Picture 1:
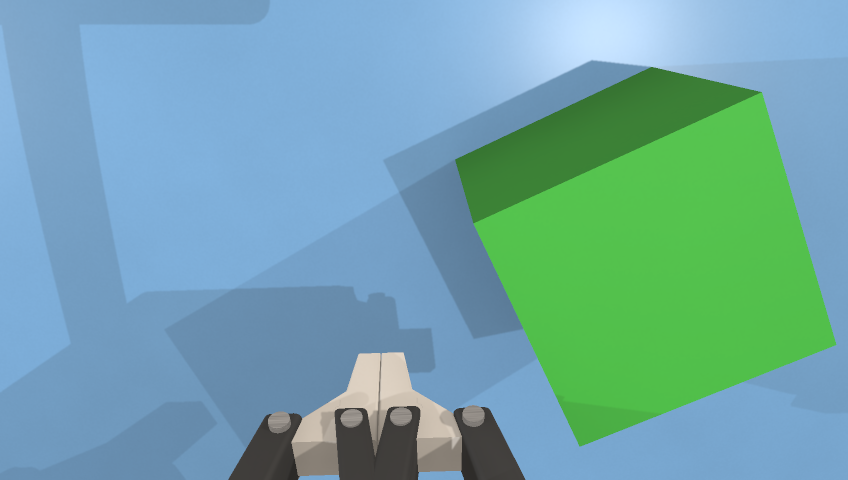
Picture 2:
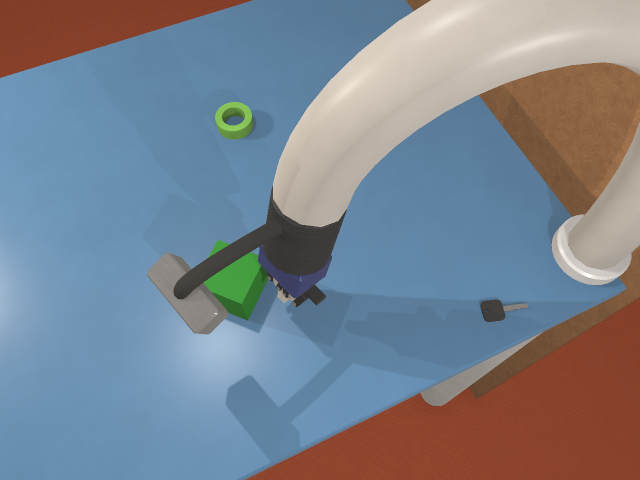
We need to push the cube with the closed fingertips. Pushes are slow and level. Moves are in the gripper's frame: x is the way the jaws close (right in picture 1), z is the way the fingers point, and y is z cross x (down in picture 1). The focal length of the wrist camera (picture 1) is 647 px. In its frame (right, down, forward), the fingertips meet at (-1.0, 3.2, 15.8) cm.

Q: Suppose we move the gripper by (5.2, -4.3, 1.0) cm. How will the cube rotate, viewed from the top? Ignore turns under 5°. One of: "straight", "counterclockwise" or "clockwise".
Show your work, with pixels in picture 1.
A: The push goes from (382, 369) to (607, 186).
In picture 1, it goes mostly right.
The center of mass is at (619, 239). Projected to the push's height, it's at (636, 258).
The push's line passes above the center of mass.
Pushing right, above the center of mass, turns it clockwise.
Answer: clockwise
